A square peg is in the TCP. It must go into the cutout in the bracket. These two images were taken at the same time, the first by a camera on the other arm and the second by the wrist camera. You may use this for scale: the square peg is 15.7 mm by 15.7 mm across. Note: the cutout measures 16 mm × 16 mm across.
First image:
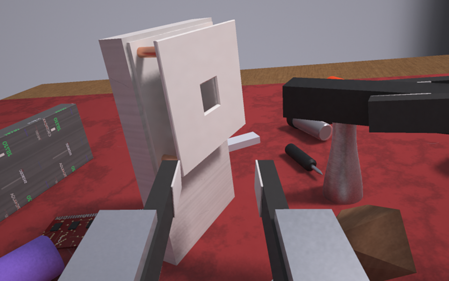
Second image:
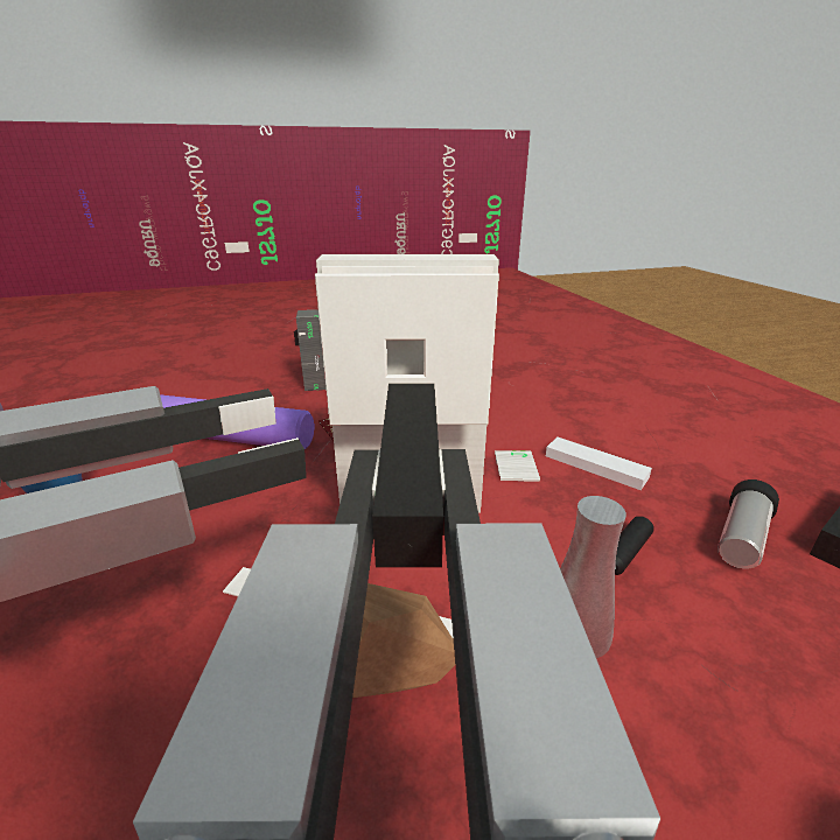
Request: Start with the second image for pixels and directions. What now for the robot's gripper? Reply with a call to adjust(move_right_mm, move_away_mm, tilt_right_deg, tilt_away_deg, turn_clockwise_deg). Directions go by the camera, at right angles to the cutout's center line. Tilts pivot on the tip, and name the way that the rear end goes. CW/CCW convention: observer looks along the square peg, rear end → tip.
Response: adjust(-3.2, -0.1, 0, -2, 0)
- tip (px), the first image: [288, 96]
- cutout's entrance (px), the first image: [210, 95]
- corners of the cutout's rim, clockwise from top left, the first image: [200, 85], [216, 77], [219, 104], [205, 114]
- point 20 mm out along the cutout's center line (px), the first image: [243, 96]
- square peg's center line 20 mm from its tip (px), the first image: [329, 99]
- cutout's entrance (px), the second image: [405, 358]
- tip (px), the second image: [411, 403]
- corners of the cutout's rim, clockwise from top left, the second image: [385, 340], [423, 340], [423, 376], [387, 376]
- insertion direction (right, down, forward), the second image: [-0.01, -0.47, 0.88]
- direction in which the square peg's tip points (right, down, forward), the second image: [0.00, -0.49, 0.87]
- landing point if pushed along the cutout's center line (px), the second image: [412, 359]
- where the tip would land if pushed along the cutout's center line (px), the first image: [213, 94]
